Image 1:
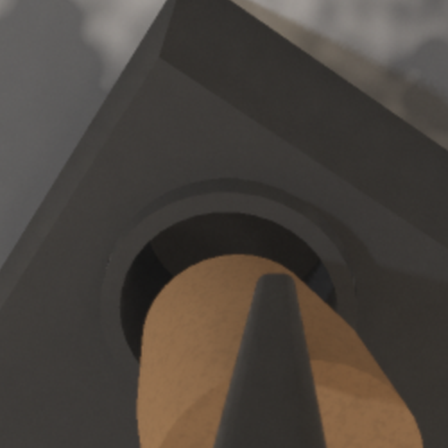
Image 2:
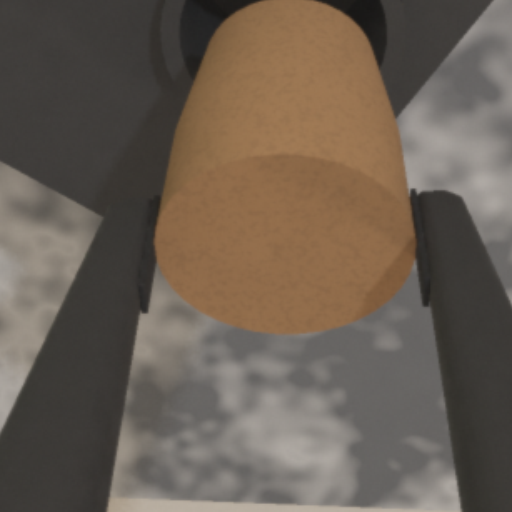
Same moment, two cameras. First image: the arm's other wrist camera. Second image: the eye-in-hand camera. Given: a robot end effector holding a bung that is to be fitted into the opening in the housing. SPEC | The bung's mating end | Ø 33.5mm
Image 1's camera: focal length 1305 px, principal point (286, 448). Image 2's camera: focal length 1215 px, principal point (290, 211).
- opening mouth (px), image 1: (228, 314)
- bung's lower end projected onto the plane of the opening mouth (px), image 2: (289, 42)
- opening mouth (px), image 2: (283, 37)
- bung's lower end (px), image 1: (231, 336)
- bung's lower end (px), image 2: (289, 68)
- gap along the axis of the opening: 10 mm
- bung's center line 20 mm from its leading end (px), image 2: (287, 152)
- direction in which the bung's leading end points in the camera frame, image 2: [0.02, -0.71, 0.71]
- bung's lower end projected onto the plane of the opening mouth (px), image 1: (234, 308)

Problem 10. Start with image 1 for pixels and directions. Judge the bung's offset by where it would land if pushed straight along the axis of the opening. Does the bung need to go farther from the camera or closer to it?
Farther from the camera, by 1 mm.

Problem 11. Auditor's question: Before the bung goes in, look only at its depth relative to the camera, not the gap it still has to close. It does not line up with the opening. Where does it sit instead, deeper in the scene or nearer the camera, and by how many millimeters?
Nearer the camera, 1 mm
